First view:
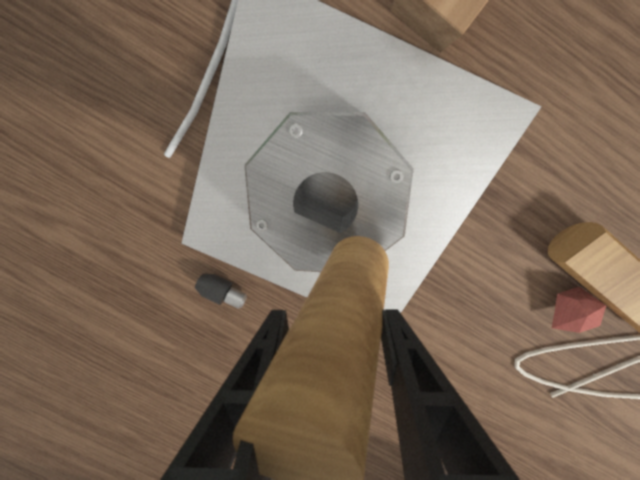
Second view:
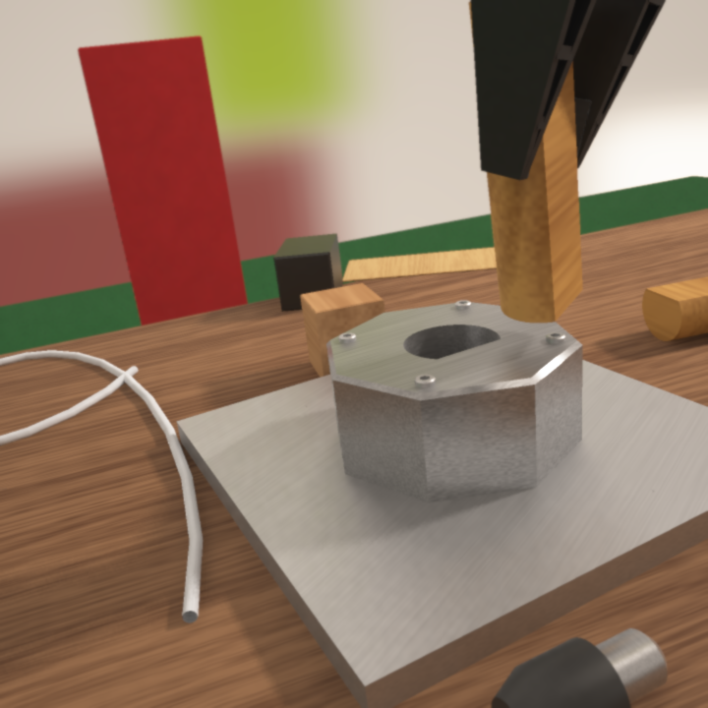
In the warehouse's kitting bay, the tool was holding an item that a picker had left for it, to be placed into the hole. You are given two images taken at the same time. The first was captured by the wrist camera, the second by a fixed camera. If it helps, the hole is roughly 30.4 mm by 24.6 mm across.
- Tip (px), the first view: (359, 263)
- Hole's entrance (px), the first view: (325, 205)
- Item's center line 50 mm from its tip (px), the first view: (335, 337)
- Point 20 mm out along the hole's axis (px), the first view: (320, 219)
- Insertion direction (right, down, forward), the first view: [0.13, -0.39, 0.91]
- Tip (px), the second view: (545, 302)
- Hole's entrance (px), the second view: (451, 341)
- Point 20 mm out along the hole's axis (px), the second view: (447, 279)
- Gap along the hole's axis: 10 mm
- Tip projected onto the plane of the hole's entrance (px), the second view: (545, 333)
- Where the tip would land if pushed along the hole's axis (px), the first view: (358, 253)
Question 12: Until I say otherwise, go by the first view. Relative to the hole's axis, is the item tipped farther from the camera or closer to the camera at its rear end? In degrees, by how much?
Farther, 2°
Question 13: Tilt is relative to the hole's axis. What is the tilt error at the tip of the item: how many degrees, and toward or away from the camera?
2° toward the camera
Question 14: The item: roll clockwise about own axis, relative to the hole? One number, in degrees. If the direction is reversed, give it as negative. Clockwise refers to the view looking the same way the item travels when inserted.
-25
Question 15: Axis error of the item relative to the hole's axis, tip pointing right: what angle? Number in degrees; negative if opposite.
+8
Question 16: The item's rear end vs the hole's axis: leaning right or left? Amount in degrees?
Left, 8°
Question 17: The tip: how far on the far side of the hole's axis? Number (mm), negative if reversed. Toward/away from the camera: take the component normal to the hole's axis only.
+22
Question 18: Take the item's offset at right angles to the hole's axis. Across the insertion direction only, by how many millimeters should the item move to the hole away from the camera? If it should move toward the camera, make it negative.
-22 mm
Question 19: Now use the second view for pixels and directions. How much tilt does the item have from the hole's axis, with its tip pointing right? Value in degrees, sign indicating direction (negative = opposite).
+3
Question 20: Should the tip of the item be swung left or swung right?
It should be swung left.
